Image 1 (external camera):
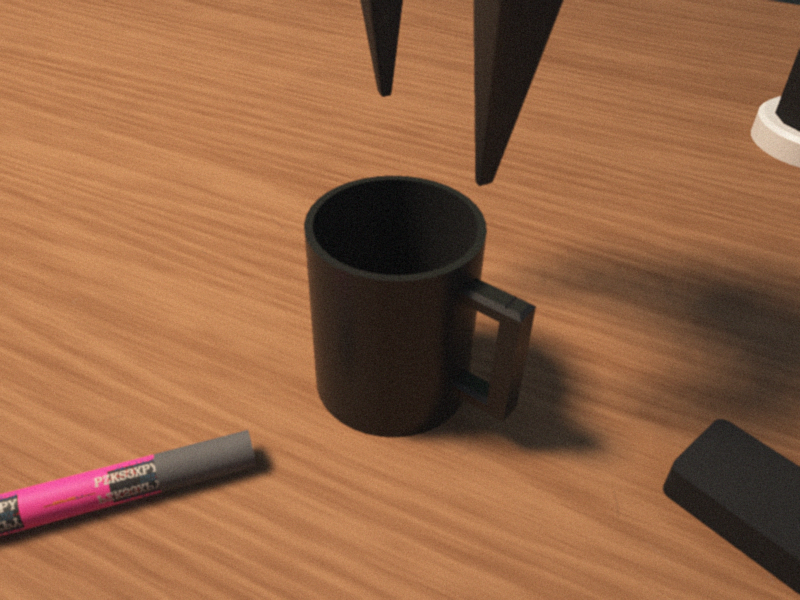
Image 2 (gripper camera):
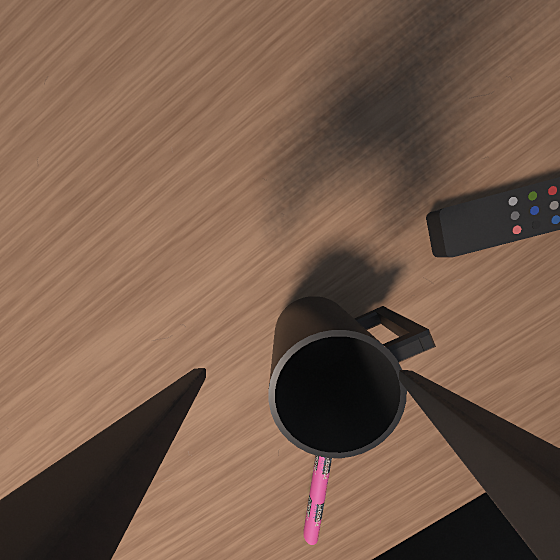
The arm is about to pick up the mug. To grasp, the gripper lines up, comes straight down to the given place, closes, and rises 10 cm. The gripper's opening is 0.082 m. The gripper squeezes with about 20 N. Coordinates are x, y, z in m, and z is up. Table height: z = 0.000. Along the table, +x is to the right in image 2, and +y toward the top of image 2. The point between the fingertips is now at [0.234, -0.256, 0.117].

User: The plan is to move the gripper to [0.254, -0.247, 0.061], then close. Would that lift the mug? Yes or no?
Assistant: No

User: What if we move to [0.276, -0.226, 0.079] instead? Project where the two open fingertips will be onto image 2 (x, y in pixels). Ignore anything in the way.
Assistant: [297, 289] and [439, 289]

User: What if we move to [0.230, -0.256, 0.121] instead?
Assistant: [193, 377] and [394, 379]

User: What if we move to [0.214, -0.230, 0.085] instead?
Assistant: [188, 299] and [334, 299]

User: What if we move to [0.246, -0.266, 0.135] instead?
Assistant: [222, 429] and [460, 432]

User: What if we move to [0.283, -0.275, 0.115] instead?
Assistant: [319, 411] and [506, 413]

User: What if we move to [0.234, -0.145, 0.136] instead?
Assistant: [165, 34] and [462, 32]

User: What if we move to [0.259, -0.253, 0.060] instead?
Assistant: [271, 324] and [391, 325]

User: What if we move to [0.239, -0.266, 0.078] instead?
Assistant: [237, 354] and [372, 355]
